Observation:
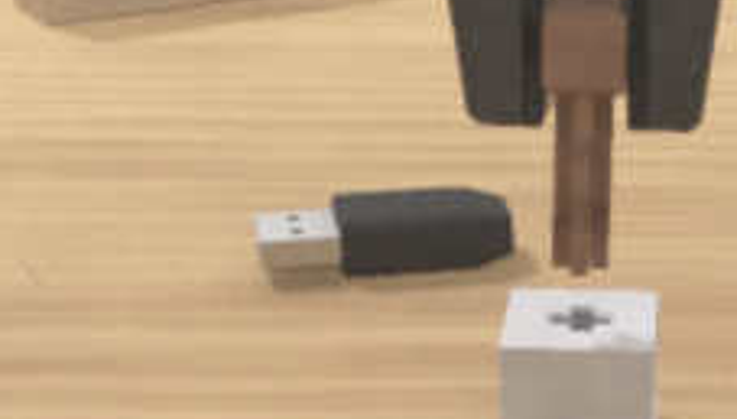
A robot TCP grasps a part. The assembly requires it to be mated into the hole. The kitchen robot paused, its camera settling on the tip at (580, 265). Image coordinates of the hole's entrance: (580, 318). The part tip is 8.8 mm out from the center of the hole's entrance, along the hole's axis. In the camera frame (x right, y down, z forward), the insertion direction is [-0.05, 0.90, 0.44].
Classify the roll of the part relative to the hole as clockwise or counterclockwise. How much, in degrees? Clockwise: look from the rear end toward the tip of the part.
0 degrees

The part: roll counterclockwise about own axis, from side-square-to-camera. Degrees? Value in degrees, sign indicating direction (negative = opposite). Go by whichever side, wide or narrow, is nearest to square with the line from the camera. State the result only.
-3

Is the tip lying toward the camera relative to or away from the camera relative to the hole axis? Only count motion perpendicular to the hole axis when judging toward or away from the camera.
toward

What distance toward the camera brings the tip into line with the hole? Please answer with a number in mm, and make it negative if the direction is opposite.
-3.5
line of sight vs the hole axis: 67 degrees
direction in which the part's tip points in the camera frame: [-0.08, 0.90, 0.44]
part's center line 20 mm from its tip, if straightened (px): (578, 113)
